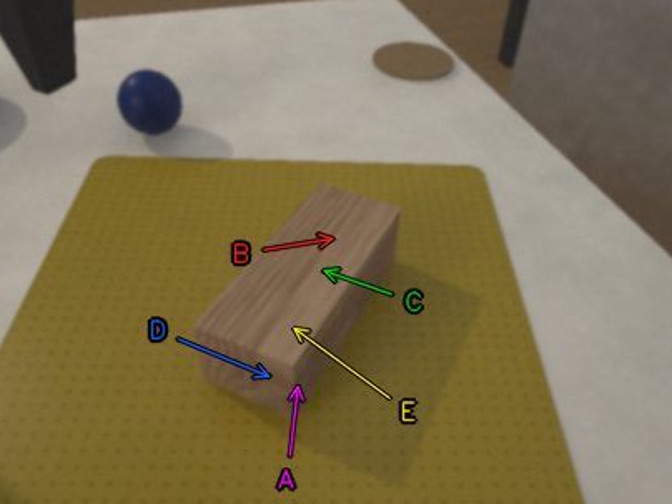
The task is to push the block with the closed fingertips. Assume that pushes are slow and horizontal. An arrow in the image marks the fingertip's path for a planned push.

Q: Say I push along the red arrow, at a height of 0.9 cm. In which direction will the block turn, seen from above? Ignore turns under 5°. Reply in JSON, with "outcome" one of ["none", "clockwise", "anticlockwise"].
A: {"outcome": "clockwise"}
